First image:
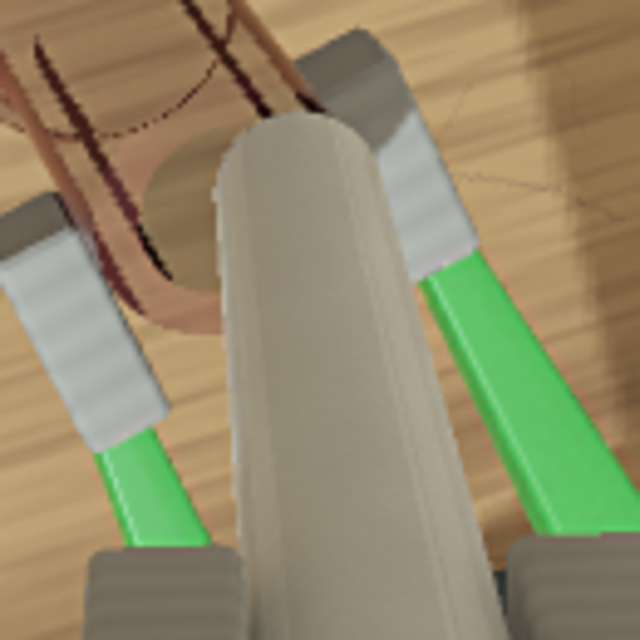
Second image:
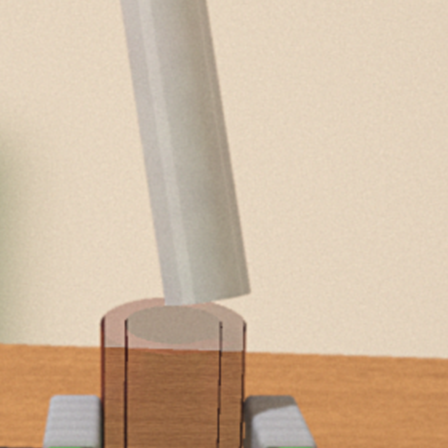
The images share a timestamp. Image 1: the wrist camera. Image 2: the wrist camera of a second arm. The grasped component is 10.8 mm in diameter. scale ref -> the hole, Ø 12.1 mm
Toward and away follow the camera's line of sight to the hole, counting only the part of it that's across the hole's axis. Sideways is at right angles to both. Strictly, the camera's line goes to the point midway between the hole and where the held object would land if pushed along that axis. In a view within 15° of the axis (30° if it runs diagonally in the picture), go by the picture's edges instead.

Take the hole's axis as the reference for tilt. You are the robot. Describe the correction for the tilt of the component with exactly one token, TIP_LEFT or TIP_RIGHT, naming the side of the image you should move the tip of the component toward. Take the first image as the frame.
TIP_LEFT
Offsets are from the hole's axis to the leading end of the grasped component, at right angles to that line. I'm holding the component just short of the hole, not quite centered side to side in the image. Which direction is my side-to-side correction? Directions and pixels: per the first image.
Leftward.
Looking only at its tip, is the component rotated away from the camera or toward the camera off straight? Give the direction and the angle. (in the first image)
Away from the camera, 19°
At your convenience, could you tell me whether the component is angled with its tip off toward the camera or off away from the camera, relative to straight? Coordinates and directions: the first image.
Away
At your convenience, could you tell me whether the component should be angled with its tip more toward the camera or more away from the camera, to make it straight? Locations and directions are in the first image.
Toward
